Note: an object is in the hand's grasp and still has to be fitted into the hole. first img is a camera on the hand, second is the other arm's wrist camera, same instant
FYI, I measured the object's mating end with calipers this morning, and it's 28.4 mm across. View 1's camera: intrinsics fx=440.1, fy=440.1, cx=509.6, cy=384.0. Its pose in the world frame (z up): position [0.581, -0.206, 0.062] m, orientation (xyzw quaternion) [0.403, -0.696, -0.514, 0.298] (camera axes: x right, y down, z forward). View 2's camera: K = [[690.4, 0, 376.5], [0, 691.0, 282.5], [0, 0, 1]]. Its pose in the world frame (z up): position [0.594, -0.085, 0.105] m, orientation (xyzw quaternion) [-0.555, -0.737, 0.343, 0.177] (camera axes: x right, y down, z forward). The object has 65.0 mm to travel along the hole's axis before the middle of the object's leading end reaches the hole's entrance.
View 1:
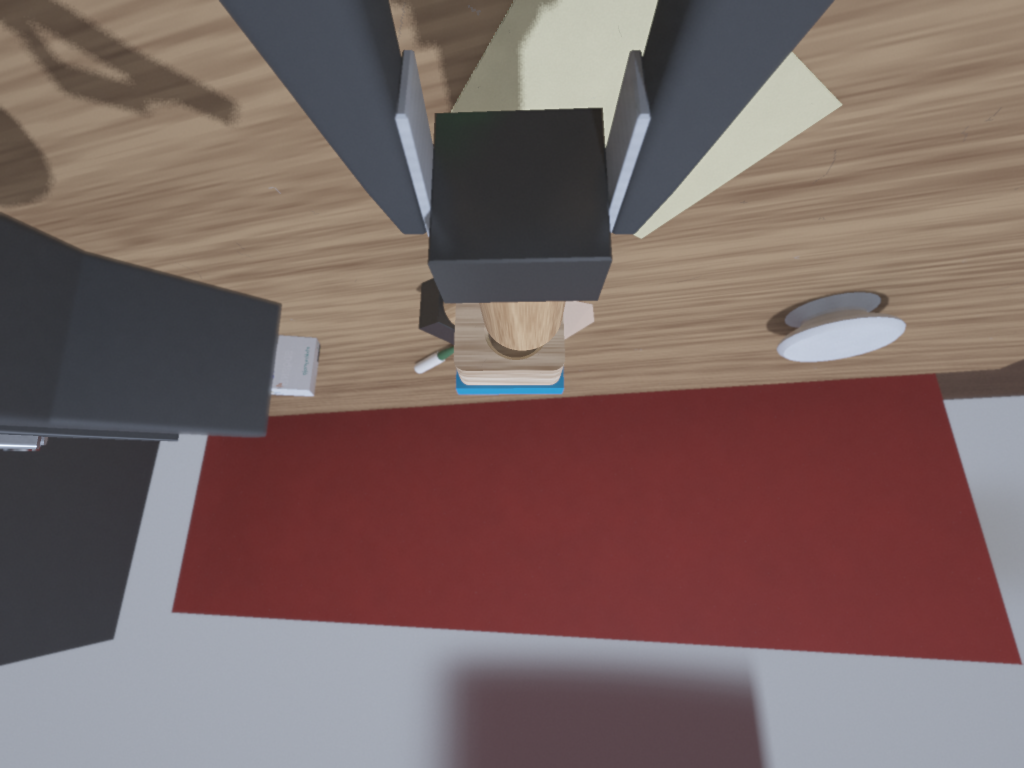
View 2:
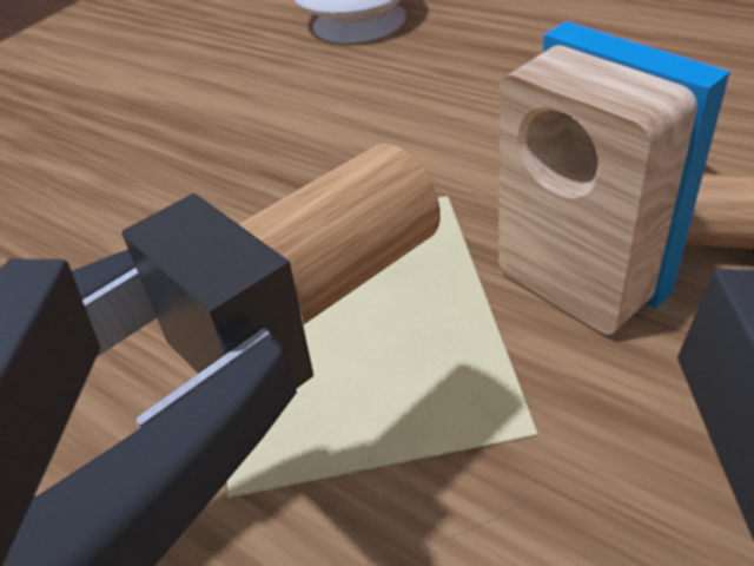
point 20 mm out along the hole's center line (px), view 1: (516, 312)
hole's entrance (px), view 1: (516, 330)
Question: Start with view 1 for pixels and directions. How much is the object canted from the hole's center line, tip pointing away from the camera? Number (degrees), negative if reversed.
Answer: 3
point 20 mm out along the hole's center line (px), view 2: (516, 183)
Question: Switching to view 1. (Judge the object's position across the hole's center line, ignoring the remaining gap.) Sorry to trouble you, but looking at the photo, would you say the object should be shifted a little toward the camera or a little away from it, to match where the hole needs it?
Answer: away
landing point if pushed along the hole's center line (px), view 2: (555, 90)
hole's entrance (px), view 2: (556, 153)
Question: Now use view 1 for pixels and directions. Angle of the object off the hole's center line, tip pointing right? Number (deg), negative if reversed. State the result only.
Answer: 2
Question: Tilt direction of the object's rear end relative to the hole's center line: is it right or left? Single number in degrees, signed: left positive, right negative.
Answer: 2
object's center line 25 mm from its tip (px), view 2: (331, 237)
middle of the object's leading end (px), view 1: (522, 312)
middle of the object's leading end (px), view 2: (401, 193)
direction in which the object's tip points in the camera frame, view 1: [0.04, 0.24, 0.97]
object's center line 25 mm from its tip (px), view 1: (521, 279)
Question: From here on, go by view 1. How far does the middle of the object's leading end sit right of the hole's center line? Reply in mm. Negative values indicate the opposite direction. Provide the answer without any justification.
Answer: 2.6
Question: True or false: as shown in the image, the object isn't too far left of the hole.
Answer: True
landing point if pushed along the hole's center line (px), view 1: (520, 371)
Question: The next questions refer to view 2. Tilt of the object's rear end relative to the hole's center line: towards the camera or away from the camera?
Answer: towards
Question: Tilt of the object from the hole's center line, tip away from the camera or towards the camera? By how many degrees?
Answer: 4° away
